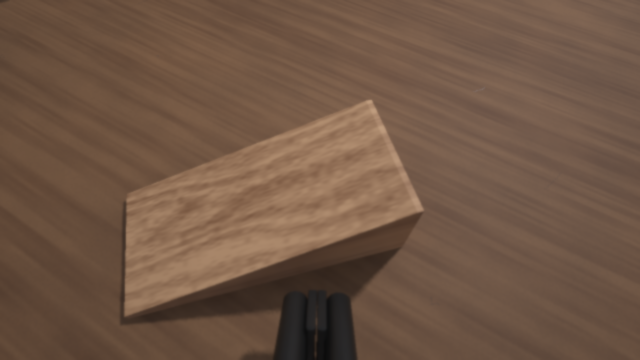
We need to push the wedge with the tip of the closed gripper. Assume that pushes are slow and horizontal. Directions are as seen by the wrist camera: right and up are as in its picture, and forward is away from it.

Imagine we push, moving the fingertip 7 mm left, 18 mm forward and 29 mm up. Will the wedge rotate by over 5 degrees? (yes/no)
no

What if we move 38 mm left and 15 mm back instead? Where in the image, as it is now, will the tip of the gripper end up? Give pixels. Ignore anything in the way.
(160, 339)

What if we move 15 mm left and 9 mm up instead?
(265, 284)
